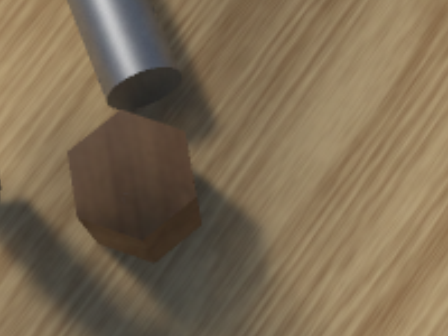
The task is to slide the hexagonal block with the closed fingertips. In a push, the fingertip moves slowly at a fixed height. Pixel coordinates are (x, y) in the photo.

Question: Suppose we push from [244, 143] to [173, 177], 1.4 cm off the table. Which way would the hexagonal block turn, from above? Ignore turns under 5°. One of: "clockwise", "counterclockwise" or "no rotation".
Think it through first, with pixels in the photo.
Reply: In the photo, it goes mostly left.
The center of mass is at [138, 190].
The push's line passes through the center of mass.
Pushing left, through the center of mass, slides it with almost no turn.
Answer: no rotation
